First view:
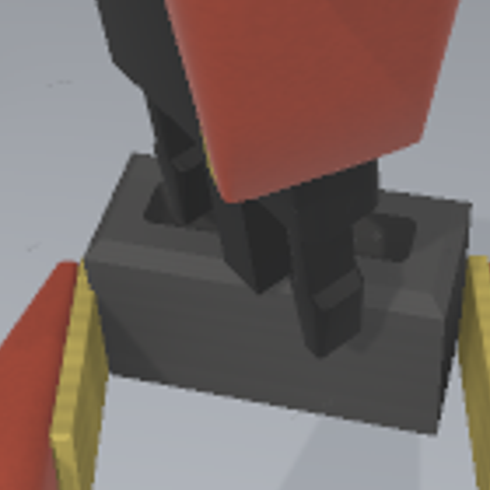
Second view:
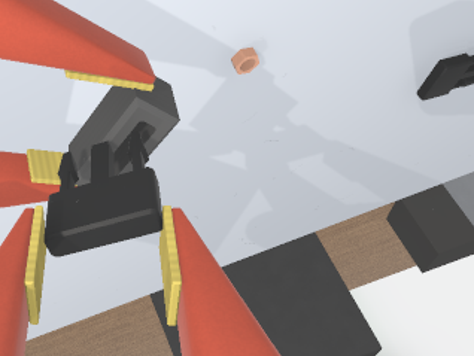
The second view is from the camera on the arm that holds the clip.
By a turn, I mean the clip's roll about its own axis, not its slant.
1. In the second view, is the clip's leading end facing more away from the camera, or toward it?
away

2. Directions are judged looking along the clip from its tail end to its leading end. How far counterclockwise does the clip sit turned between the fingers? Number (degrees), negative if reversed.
19
